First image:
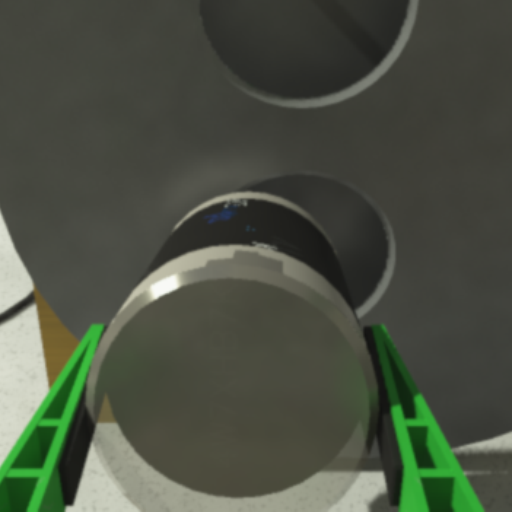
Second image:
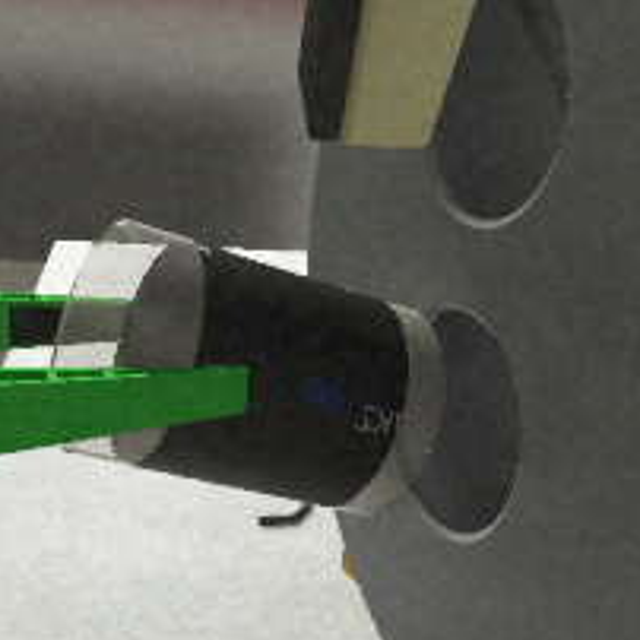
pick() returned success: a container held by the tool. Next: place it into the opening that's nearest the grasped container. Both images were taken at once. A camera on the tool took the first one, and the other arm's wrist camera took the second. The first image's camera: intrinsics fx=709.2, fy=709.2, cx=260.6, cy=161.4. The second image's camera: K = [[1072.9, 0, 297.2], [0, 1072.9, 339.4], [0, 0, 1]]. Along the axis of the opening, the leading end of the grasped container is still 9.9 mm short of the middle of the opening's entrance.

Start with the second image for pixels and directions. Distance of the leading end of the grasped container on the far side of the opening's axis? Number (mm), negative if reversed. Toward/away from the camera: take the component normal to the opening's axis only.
15

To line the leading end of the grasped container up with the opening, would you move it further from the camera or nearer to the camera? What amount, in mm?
nearer, 15 mm

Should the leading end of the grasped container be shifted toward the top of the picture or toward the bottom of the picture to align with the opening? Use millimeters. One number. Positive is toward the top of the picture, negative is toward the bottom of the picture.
-4

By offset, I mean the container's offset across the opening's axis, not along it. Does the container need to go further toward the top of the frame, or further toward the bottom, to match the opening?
Further toward the bottom

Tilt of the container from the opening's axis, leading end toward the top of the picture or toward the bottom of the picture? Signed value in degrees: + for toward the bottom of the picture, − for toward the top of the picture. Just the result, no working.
16

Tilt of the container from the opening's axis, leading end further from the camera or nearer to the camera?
further
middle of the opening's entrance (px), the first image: (298, 258)
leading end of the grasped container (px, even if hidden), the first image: (249, 281)
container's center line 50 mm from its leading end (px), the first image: (240, 344)
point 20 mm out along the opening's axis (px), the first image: (301, 295)
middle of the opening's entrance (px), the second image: (448, 421)
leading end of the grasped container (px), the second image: (385, 411)
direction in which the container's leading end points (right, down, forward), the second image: [0.86, 0.25, 0.45]
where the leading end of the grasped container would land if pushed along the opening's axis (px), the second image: (418, 409)
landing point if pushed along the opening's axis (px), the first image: (249, 263)

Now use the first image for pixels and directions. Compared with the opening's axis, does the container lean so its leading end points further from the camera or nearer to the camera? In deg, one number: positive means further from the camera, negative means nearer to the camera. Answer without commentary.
17

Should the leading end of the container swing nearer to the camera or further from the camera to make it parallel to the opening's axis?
nearer

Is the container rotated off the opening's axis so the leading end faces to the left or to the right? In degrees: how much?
right, 1°

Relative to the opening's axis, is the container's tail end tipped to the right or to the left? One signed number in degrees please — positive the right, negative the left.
-1

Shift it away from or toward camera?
Toward
